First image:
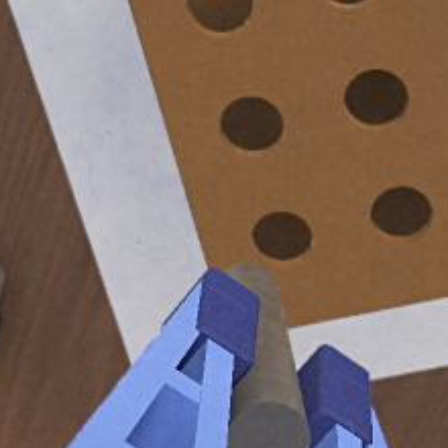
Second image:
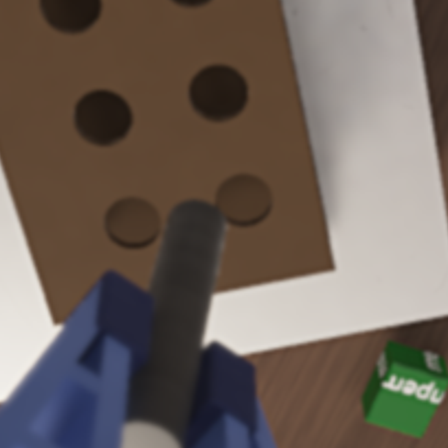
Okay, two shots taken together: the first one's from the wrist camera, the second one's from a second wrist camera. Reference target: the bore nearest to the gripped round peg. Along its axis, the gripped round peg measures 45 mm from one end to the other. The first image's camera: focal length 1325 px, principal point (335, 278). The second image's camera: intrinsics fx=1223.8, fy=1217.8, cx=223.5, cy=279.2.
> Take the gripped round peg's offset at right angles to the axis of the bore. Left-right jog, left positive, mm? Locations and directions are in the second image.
-2.7 mm
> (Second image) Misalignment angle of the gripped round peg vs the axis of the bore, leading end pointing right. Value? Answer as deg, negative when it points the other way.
6
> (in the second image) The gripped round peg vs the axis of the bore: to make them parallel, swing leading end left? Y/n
yes
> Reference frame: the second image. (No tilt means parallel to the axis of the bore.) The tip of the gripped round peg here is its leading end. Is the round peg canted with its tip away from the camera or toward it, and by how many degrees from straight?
Tip toward the camera, 9°
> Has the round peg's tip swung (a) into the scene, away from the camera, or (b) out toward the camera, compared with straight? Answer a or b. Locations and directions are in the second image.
b
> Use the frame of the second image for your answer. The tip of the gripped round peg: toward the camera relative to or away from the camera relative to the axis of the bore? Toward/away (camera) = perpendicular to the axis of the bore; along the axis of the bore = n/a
toward
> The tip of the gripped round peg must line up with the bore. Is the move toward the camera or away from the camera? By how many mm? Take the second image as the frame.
away, 0.7 mm
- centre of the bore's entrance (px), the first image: (251, 127)
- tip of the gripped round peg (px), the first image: (246, 293)
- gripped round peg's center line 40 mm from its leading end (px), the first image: (264, 418)
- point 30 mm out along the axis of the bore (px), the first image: (240, 195)
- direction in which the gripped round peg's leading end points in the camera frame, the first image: [-0.11, -0.31, 0.95]
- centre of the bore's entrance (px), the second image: (218, 93)
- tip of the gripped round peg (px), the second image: (196, 225)
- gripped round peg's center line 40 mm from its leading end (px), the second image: (150, 418)
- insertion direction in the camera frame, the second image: [0.00, -0.45, 0.89]
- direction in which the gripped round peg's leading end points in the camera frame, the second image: [0.11, -0.57, 0.81]
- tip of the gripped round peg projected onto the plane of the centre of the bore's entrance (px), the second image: (203, 89)
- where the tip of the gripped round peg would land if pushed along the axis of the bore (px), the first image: (267, 131)
